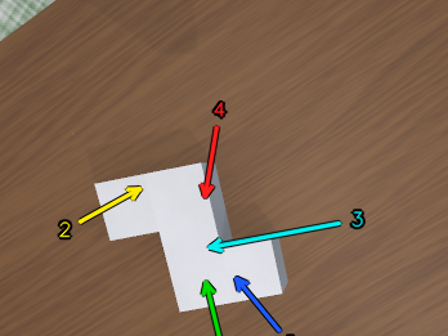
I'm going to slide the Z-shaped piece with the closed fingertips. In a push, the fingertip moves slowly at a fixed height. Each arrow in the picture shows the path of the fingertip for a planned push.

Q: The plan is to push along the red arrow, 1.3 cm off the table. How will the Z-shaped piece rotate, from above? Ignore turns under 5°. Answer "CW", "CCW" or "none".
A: none
